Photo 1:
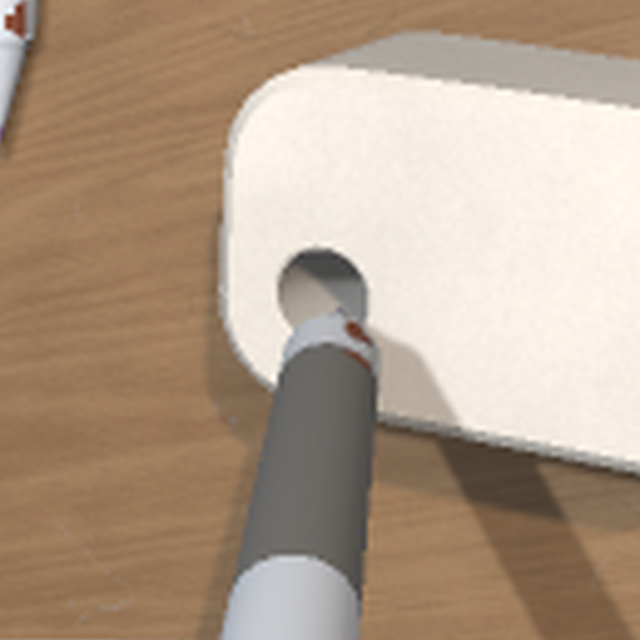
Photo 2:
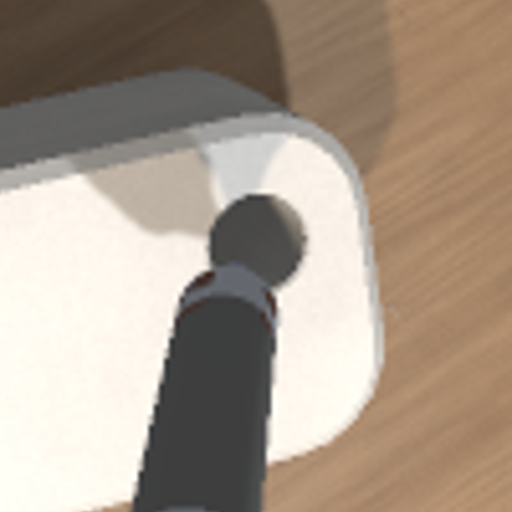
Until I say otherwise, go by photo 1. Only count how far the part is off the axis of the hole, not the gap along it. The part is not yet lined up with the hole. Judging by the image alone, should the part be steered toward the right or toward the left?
Toward the left

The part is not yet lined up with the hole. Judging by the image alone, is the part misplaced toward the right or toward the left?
Toward the right

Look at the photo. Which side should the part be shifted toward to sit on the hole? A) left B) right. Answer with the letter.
A

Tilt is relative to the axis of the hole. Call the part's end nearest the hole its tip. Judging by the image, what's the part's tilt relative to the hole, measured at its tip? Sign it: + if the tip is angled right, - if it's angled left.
-19.8°

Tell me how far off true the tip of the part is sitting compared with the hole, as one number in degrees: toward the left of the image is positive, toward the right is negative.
19.8°

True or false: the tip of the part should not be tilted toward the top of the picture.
True

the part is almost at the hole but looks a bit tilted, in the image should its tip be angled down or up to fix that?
its tip should be angled down.

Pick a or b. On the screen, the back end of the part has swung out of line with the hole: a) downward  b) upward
a
